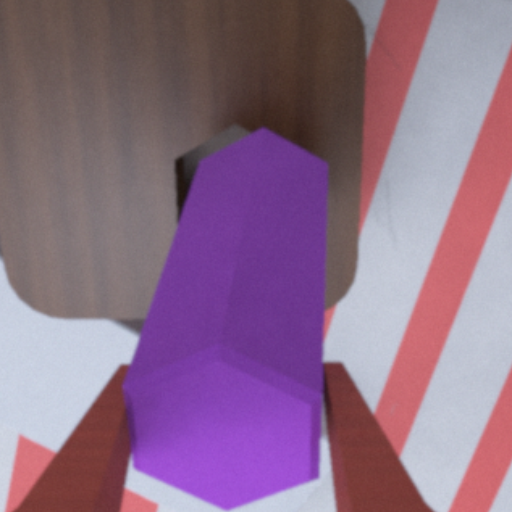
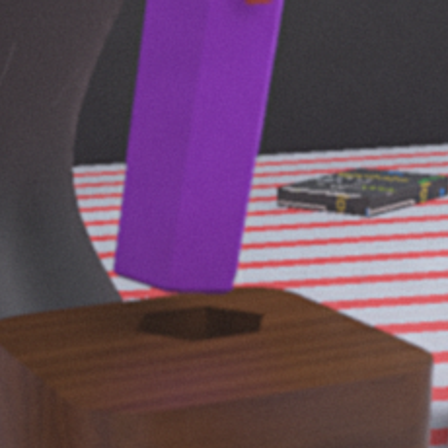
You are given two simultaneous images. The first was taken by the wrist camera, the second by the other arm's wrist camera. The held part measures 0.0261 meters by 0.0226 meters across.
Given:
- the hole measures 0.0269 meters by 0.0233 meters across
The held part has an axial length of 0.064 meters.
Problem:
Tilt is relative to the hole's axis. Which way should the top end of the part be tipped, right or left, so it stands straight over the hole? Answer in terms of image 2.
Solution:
It should be tipped left.
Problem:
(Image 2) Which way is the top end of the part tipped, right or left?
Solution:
It's tipped right.
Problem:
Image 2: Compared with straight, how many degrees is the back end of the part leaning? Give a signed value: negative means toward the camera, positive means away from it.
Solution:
-2°
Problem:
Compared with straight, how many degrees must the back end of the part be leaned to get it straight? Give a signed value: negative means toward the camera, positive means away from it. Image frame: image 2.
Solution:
+2°
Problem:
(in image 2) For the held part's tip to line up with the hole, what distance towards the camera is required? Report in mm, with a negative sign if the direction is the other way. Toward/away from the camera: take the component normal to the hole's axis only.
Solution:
3.7
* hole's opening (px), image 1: (236, 192)
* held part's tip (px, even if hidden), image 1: (264, 192)
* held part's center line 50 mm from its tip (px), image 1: (235, 365)
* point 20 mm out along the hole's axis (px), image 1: (234, 231)
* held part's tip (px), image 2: (174, 278)
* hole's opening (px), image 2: (200, 322)
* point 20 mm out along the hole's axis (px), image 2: (199, 216)
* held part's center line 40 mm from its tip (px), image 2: (207, 59)
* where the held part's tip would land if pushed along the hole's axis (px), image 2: (175, 318)
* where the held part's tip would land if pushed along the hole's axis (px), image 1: (264, 178)
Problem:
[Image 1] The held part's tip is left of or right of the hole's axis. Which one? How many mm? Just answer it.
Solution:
right, 5.2 mm
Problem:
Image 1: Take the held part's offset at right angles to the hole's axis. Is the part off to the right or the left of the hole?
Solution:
It's off to the right.
